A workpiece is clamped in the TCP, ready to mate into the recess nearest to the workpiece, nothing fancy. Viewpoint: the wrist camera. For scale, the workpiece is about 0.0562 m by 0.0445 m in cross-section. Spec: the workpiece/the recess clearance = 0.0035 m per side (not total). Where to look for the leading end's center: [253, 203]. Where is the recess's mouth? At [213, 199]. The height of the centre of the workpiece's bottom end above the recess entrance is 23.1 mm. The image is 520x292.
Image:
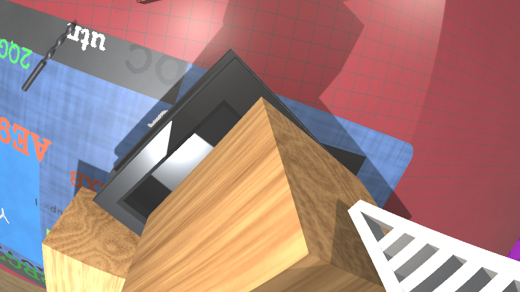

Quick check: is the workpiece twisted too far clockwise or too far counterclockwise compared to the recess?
counterclockwise
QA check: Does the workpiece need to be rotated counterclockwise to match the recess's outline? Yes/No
No
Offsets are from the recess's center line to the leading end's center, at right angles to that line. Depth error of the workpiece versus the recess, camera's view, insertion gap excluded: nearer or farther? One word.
nearer
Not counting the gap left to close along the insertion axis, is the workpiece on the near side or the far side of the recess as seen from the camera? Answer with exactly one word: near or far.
near
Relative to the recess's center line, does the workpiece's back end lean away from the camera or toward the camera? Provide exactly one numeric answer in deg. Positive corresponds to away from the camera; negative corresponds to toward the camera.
2
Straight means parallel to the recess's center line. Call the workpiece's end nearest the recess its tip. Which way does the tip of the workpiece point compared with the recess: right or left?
Right
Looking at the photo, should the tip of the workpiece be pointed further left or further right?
It should be pointed further left.
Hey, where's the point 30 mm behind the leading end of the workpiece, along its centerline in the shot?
[260, 281]
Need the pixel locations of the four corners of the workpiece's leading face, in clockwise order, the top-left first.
[261, 96], [360, 179], [246, 269], [148, 215]
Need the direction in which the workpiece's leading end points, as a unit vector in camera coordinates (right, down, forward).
[-0.01, -0.28, 0.96]
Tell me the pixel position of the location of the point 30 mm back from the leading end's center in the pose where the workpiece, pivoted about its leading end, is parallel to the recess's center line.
[268, 278]
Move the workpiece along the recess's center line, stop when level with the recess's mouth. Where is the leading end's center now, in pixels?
[245, 168]
